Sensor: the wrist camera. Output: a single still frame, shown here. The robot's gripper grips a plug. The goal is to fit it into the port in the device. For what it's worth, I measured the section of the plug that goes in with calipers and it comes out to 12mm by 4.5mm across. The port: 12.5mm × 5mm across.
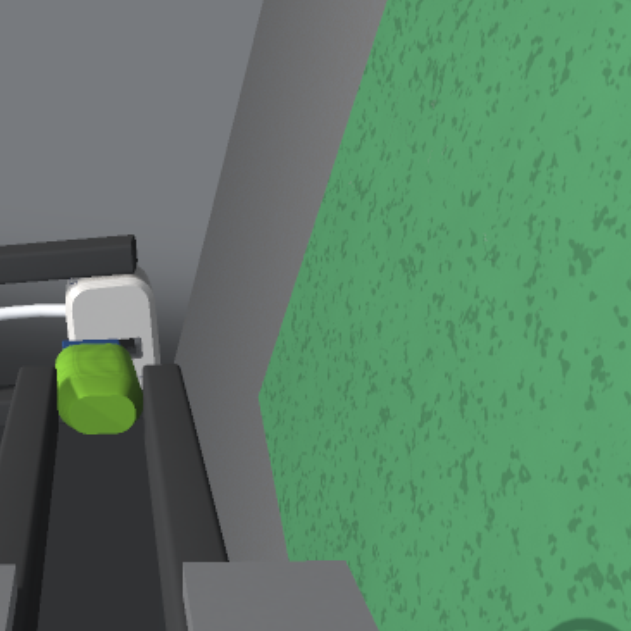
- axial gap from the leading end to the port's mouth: 11.7 mm
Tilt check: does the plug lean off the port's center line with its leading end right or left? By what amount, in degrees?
left, 2.1°
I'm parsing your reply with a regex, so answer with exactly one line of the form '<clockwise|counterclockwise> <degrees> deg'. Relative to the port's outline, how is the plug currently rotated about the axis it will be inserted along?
clockwise 4.7 deg
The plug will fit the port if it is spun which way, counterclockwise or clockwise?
counterclockwise
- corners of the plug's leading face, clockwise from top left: (62, 340), (118, 338), (118, 358), (62, 360)
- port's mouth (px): (114, 350)
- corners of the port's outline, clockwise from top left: (86, 342), (141, 337), (143, 358), (88, 363)
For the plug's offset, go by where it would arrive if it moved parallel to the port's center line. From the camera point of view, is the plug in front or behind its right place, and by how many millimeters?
In front, 4.2 mm
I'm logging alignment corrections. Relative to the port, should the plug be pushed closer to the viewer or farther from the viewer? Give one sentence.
It should be pushed farther from the viewer.
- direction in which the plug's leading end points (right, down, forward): [-0.05, -0.26, 0.96]
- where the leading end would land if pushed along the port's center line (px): (89, 334)
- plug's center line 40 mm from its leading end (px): (102, 412)
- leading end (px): (90, 349)
